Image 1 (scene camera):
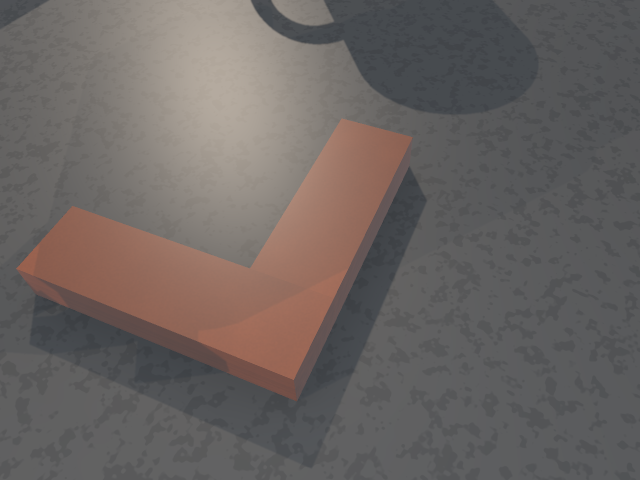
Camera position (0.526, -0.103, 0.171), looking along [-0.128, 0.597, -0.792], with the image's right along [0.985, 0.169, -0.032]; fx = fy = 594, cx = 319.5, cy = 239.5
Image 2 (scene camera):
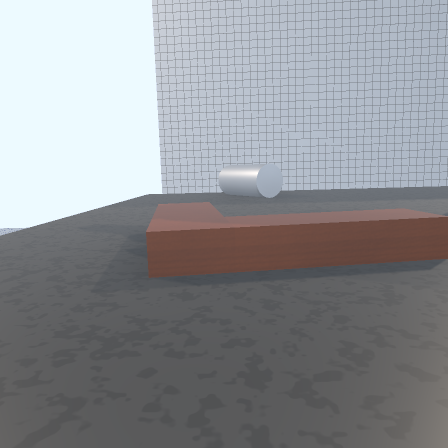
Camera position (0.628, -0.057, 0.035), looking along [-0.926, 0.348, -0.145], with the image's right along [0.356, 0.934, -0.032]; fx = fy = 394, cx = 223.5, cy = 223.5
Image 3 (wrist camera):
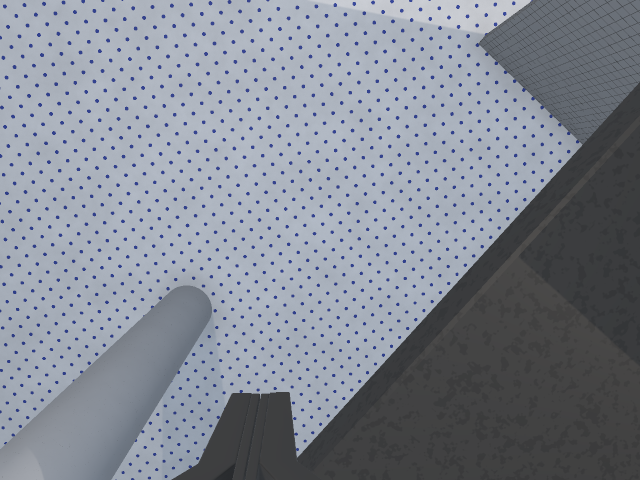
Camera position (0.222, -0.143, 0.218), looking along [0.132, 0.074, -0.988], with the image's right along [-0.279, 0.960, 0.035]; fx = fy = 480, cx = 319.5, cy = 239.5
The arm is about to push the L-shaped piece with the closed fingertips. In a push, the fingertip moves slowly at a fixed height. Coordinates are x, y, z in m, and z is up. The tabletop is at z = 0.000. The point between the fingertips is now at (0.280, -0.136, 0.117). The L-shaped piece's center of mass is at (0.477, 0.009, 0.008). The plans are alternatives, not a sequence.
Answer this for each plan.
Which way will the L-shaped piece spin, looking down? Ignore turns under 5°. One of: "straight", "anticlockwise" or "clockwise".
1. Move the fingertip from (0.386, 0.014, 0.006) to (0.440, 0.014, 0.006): straight
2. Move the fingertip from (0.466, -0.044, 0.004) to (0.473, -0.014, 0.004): straight
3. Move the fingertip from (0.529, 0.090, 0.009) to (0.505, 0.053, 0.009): straight
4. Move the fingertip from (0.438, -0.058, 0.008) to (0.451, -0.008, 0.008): clockwise
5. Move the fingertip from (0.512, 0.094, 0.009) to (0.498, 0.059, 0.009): straight
